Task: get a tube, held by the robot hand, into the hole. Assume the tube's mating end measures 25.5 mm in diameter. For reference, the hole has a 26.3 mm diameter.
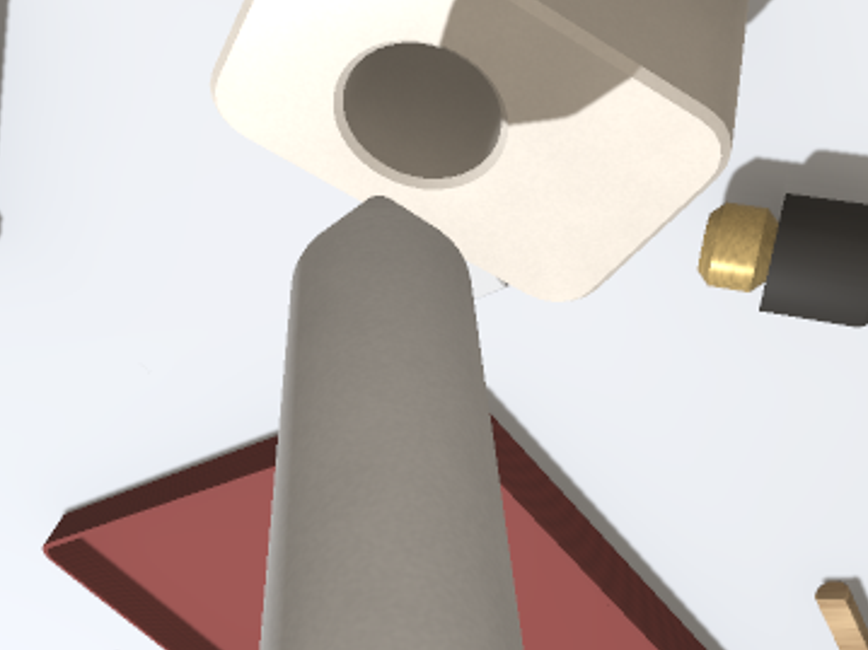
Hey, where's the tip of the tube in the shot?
[379, 214]
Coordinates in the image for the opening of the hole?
[419, 119]
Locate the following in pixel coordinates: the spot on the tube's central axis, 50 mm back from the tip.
[384, 412]
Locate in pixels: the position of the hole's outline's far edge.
[398, 177]
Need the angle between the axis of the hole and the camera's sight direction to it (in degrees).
40°
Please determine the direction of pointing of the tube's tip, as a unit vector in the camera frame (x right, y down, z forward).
[0.00, -0.65, 0.76]
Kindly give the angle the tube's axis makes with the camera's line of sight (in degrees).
29°
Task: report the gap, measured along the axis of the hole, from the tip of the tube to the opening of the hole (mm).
16.7 mm
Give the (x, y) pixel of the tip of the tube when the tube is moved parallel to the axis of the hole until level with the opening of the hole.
[404, 145]
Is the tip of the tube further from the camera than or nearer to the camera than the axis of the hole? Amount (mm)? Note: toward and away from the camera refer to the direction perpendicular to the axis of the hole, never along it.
further, 6.2 mm
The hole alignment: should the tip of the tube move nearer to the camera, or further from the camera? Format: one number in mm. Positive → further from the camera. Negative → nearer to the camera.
-6.2
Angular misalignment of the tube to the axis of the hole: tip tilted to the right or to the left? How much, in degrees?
left, 10°
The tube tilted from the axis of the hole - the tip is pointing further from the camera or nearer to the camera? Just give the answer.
further
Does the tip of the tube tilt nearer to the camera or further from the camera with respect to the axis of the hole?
further
